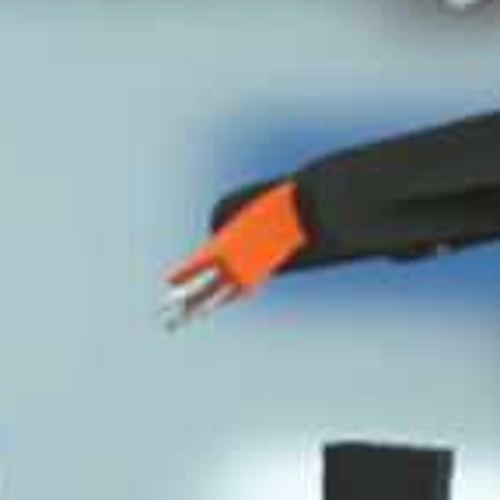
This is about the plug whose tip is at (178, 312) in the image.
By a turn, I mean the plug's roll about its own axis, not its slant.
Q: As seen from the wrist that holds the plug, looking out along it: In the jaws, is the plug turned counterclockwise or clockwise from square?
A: Clockwise
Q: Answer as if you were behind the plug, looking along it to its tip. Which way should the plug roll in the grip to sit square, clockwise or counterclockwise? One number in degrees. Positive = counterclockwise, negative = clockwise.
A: 7
